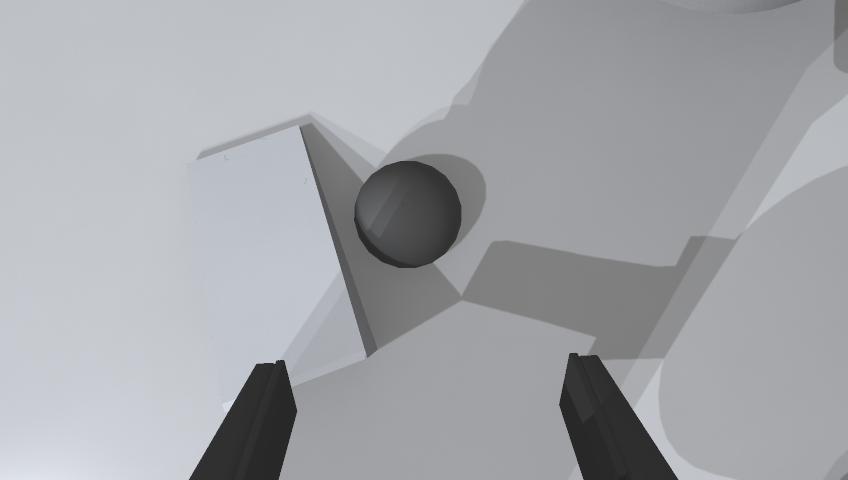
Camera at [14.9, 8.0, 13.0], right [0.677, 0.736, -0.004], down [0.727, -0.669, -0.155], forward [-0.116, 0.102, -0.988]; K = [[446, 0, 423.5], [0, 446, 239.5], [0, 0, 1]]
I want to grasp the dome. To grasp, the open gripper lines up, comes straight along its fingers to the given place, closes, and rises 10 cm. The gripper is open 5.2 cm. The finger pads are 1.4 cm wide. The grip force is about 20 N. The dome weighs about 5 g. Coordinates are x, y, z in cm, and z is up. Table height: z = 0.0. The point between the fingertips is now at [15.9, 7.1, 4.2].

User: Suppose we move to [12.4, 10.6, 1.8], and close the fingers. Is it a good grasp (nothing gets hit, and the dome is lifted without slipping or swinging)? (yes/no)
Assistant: no

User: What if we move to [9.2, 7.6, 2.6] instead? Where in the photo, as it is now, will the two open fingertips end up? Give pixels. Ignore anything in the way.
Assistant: [150, 150] and [361, 145]
